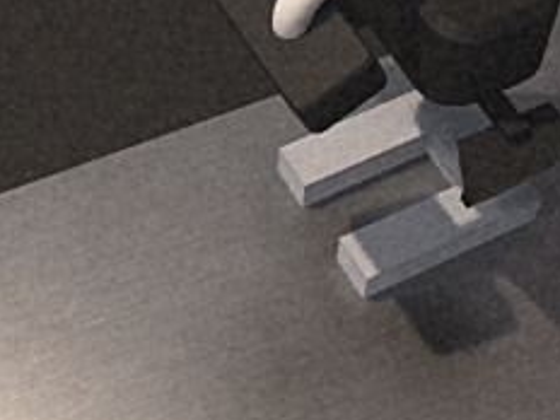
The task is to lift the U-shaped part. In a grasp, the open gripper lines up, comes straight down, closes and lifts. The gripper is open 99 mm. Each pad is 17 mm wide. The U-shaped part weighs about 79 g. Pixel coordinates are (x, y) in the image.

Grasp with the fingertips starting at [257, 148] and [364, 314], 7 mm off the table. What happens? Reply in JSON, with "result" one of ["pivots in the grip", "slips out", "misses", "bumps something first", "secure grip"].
{"result": "secure grip"}
